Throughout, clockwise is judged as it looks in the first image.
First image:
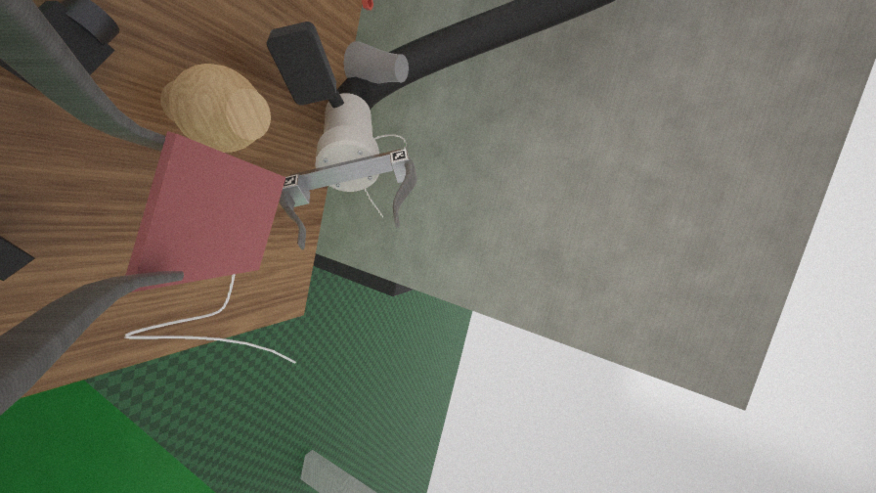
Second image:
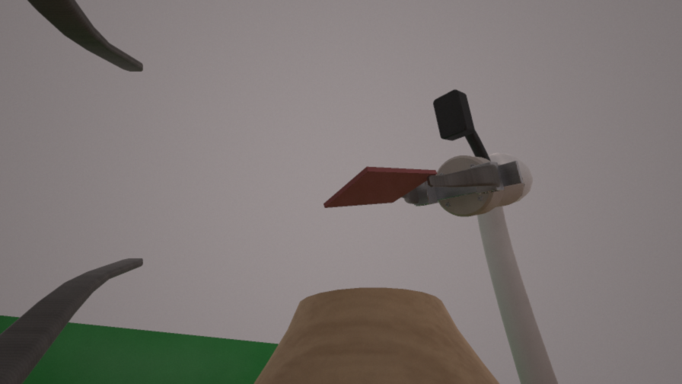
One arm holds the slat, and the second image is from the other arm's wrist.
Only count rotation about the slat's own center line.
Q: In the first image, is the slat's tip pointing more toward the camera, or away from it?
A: away

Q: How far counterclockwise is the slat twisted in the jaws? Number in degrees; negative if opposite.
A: -16

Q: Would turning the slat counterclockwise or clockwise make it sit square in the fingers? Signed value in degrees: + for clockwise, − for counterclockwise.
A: -16
